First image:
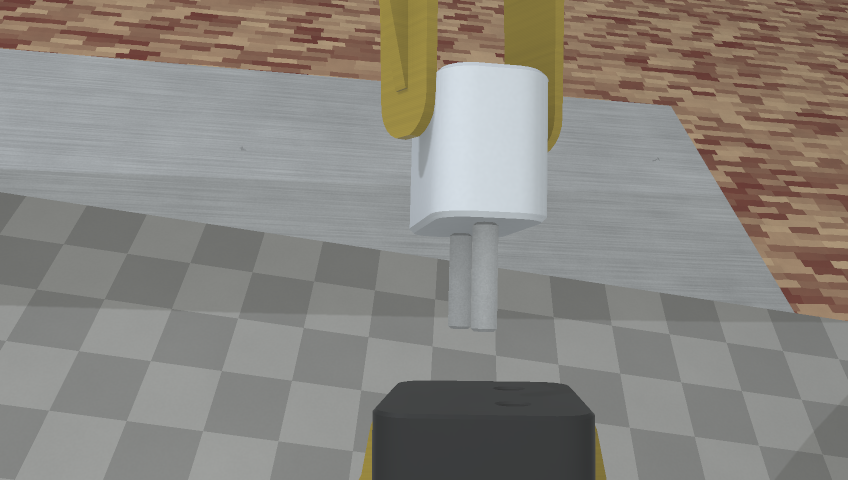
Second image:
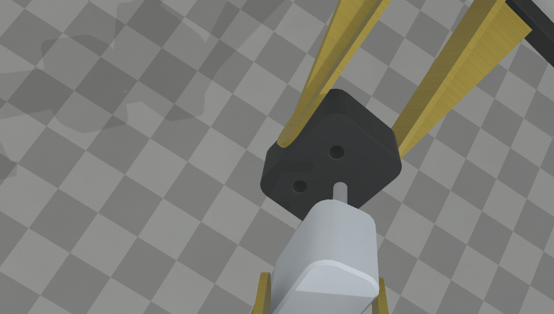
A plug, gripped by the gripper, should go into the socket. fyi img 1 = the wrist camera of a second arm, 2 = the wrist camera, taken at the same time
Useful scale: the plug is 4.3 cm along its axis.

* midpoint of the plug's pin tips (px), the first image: (470, 330)
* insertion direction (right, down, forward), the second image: [0.09, -0.53, 0.84]
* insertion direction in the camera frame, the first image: [0.00, 1.00, -0.07]
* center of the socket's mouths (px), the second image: (317, 170)
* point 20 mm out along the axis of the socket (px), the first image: (510, 279)
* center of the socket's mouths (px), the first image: (510, 395)
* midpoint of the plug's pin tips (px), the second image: (326, 206)
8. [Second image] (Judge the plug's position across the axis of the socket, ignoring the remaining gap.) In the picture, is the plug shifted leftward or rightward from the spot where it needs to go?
It's shifted rightward.
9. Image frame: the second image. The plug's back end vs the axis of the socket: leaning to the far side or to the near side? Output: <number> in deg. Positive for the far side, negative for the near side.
1
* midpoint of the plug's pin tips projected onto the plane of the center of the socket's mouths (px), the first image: (470, 392)
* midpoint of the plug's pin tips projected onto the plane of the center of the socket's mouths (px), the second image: (326, 187)
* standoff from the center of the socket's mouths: 11.0 mm
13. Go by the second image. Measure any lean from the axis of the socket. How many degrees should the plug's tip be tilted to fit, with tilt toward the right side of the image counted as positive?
-2°
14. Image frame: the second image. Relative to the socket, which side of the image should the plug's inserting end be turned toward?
Left
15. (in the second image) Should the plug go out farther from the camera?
No
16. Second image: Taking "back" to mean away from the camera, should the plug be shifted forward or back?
forward
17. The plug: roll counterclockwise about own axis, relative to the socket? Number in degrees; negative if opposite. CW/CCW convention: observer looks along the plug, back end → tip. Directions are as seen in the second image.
14
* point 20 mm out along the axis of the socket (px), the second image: (316, 206)
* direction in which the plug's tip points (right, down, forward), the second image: [0.13, -0.54, 0.83]
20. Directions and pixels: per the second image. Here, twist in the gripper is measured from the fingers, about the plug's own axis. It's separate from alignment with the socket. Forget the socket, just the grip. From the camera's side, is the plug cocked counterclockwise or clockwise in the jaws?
clockwise
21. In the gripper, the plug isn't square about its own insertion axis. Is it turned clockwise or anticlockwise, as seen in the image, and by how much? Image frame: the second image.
clockwise, 27°
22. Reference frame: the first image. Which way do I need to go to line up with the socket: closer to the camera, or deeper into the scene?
Closer to the camera.
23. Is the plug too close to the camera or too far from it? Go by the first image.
Too far
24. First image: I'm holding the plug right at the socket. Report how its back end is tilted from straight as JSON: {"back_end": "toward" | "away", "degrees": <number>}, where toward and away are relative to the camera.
{"back_end": "away", "degrees": 2}
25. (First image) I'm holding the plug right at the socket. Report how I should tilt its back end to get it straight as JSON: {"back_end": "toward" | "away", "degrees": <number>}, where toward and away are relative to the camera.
{"back_end": "toward", "degrees": 2}
